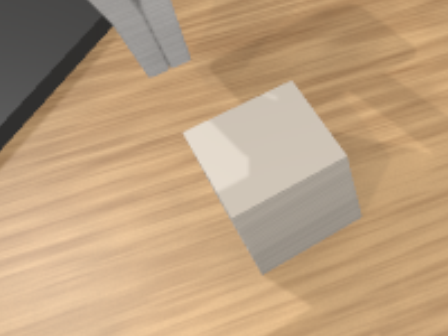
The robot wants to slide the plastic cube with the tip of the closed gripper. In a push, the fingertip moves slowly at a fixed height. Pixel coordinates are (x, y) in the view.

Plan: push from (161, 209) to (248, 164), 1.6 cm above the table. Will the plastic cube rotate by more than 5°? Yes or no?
Yes
